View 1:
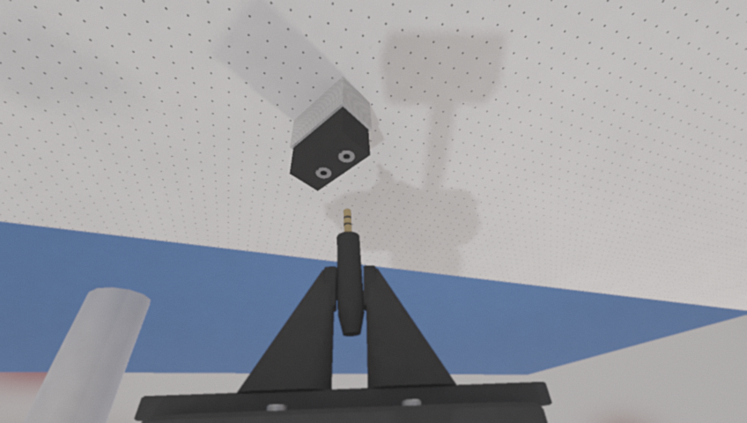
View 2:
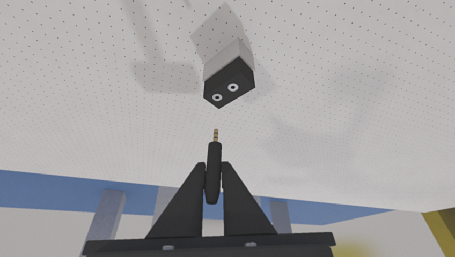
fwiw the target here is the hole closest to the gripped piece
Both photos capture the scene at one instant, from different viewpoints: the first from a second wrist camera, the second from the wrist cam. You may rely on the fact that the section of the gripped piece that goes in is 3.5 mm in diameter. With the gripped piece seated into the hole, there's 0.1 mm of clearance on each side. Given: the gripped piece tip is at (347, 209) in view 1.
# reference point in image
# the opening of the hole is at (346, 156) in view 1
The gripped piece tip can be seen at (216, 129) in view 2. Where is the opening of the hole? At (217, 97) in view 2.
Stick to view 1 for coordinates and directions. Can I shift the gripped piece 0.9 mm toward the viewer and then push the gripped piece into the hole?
Not yet. Swing the gripped piece's tail end 2° toward the viewer, pivoting on its tip. Then make that move, and slide it straight in.
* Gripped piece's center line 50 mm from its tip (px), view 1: (351, 325)
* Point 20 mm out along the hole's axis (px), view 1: (346, 186)
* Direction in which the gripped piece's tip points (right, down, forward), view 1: [-0.08, -0.82, 0.57]
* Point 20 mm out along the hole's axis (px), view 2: (216, 115)
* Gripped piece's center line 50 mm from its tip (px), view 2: (211, 197)
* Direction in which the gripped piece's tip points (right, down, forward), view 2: [0.01, -0.79, 0.61]
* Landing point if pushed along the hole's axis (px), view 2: (217, 96)
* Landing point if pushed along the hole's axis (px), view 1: (346, 157)
